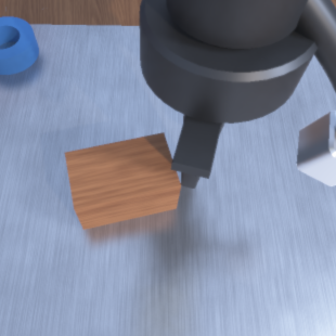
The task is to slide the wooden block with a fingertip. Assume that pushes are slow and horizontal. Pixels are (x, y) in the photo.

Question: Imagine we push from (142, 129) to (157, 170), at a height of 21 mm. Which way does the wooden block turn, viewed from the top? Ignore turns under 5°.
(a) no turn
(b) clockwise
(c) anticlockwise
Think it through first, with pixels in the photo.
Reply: In the photo, it goes mostly down.
The center of mass is at (123, 181).
The push's line passes right of the center of mass.
Pushing down, right of the center of mass, turns it clockwise.
Answer: b
